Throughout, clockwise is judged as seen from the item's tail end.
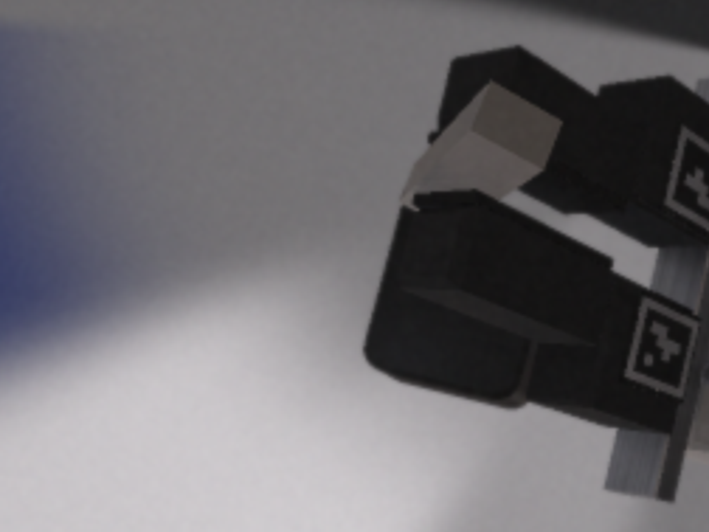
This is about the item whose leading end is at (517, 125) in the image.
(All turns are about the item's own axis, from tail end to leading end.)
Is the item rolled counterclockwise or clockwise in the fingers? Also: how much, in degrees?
7.3° counterclockwise
